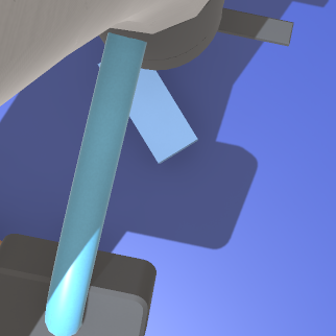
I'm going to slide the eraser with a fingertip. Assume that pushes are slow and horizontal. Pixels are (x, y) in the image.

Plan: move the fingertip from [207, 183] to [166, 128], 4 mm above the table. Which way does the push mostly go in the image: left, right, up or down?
up

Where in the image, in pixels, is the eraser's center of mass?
[148, 102]

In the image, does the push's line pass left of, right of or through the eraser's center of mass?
Through it

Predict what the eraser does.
It slides along with almost no turn.
